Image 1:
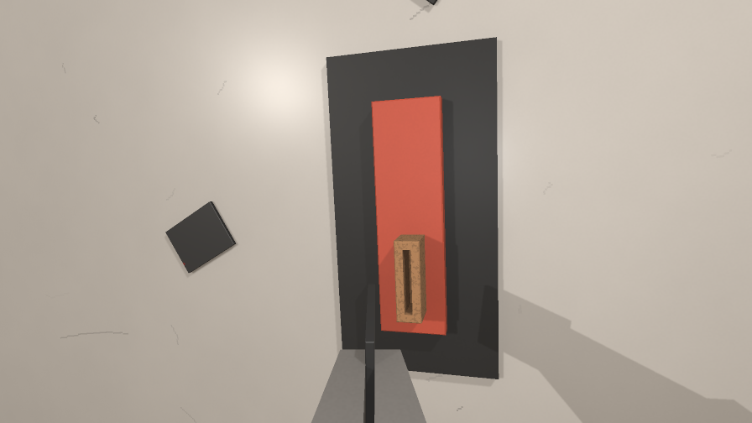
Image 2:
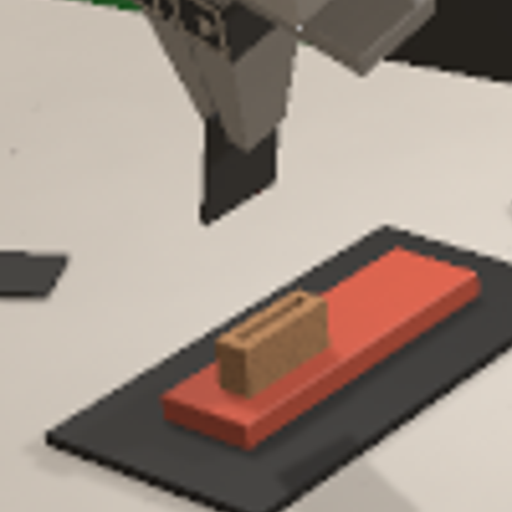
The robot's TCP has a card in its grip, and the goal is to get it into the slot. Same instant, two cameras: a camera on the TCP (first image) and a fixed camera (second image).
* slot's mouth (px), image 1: [407, 282]
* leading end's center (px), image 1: [371, 320]
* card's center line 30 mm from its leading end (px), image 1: [370, 384]
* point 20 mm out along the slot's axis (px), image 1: [396, 301]
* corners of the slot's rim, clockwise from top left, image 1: [402, 250], [410, 250], [412, 315], [404, 314]
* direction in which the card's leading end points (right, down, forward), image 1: [0.00, -0.22, 0.98]
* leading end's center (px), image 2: [237, 203]
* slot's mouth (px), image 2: [271, 318]
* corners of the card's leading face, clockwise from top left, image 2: [199, 223], [268, 180], [274, 184], [206, 227]
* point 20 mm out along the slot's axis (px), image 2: [265, 246]
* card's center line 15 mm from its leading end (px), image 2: [240, 155]
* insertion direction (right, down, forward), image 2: [0.01, 0.85, 0.53]
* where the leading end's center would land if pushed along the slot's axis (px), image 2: [248, 317]
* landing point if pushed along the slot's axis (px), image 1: [393, 288]

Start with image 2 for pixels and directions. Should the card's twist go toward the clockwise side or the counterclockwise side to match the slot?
counterclockwise

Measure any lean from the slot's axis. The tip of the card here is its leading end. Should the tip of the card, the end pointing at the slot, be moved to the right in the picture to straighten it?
Yes

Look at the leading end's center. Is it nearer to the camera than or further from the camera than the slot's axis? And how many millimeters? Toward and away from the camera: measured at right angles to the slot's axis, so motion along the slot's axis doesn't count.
further, 1.8 mm

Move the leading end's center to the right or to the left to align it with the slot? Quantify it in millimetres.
right, 5.6 mm

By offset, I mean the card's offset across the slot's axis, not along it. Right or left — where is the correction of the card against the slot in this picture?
Right

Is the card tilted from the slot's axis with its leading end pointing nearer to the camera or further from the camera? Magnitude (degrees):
further, 14.3°

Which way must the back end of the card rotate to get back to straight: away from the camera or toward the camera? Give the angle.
Away from the camera, 14.3°
